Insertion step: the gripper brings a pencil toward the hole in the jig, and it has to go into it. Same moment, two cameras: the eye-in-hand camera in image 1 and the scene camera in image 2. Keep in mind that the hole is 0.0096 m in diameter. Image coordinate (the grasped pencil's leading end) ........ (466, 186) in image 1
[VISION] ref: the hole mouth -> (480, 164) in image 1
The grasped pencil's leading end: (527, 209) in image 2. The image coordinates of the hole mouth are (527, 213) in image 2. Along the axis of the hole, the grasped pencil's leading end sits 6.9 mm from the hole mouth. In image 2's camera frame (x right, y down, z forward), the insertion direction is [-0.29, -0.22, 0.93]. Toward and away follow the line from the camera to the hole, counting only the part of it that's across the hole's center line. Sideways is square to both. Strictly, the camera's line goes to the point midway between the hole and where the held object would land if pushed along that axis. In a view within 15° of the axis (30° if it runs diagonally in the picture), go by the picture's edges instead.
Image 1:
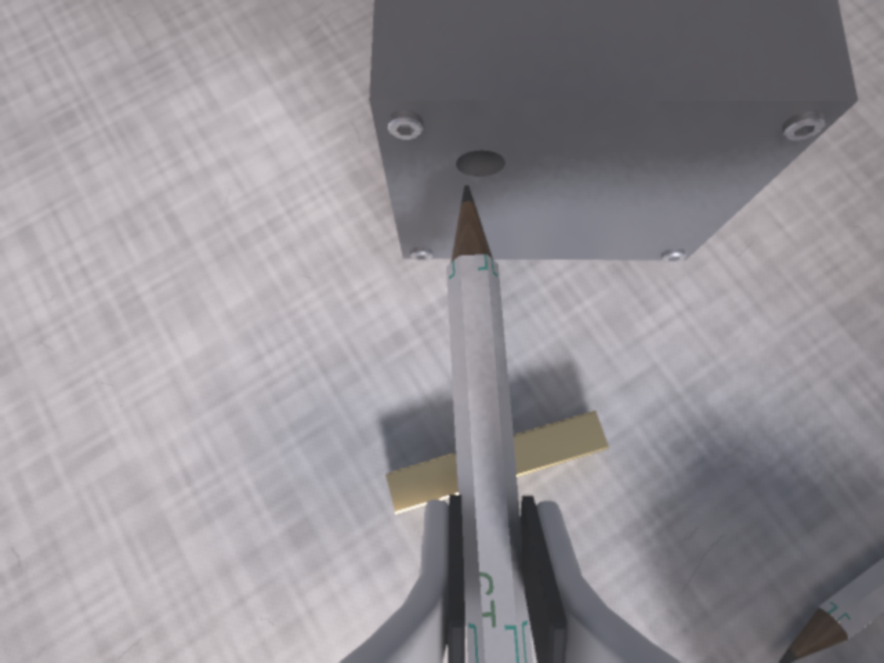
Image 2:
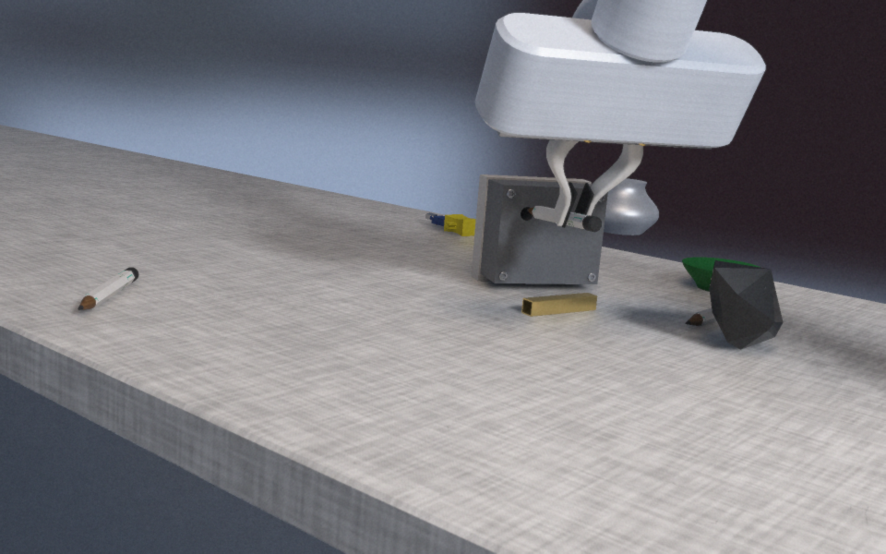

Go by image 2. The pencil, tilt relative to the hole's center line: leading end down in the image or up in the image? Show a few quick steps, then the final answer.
Leading end at (527, 209)
50 mm back along its center line: (561, 217)
If it were straight, that would be at (557, 222)
The difference has a component of 6.8 px up in the image
At about 1.6 px/mm, that's 6.8 / 1.6 = 4.2 mm
Its tail end leans asin(4.2 / 50) = 5° that way, so its leading end points down in the image
Final answer: Down
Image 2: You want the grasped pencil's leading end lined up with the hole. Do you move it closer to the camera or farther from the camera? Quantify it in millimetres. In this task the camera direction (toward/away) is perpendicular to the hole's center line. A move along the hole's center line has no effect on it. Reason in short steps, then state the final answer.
Image 2: leading end at (527, 209), hole at (527, 213)
Image 1: leading end at (466, 186), hole at (480, 164)
Let g be the gap along the axis, d the offset away from image 2's camera, and s the offset downward in image 2
s ≈ -2.6 mm
In image 2 it looks -0.8 mm out along the axis: 0.41 g + 0.91 d = -0.8
In image 1 it looks 3.9 mm out along the axis: 0.86 g + 0.2 d + 0.47 s = 3.9
Solving: g = 6.9 mm, d = -4.0 mm
Final answer: 4.0 mm farther
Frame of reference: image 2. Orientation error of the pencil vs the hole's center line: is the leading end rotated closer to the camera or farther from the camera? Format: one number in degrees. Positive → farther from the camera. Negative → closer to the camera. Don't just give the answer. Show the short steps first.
Leading end at (527, 209)
50 mm back along its center line: (561, 217)
If it were straight, that would be at (557, 222)
The difference has a component of 2.4 px farther from the camera
At about 1.44 px/mm, that's 2.4 / 1.44 = 1.7 mm
Its tail end leans asin(1.7 / 50) = 2° that way, so its leading end points closer to the camera
Final answer: -2
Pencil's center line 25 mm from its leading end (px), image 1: (475, 313)
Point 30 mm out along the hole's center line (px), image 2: (544, 221)
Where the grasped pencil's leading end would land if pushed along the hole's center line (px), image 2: (523, 208)
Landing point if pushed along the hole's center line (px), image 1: (466, 153)
